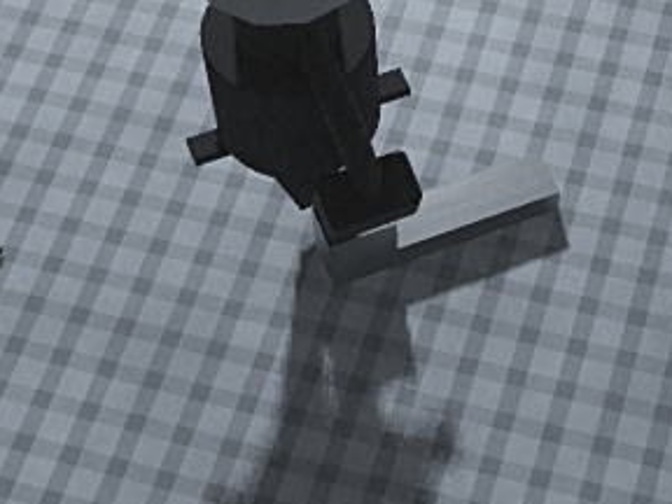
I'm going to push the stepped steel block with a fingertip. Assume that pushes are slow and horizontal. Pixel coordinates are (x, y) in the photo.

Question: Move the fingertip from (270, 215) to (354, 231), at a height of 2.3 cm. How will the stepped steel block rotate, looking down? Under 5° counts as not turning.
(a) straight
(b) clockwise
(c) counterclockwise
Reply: c

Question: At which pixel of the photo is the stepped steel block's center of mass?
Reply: (413, 221)

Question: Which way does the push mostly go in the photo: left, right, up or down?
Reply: right
